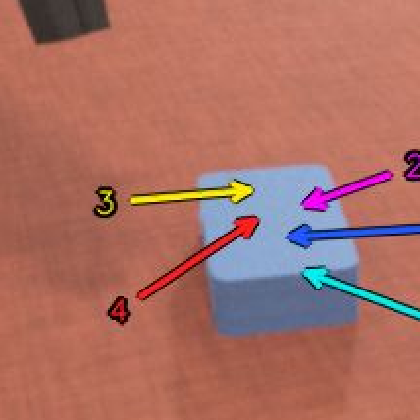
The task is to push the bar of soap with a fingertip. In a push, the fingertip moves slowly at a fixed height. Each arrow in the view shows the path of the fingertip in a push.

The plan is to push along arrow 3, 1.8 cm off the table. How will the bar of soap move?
It slides, and turns clockwise by about 30° (seen from above).
